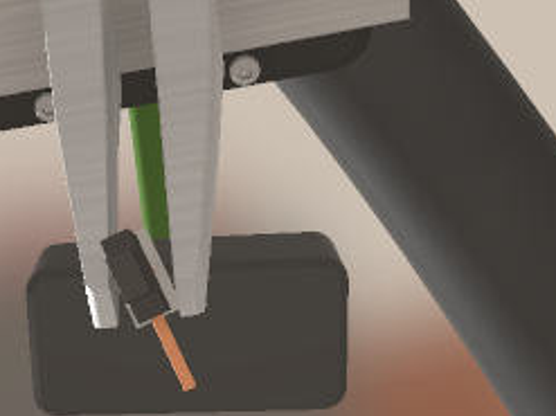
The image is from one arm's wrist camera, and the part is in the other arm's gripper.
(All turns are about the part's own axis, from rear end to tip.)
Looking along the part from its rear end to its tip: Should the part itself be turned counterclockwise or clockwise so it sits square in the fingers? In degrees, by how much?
Counterclockwise, 17°

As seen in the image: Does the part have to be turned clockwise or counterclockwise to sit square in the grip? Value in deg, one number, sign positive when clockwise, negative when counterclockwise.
17

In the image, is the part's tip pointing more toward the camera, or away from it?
Toward

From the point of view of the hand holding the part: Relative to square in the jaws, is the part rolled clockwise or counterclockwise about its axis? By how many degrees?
Clockwise, 17°
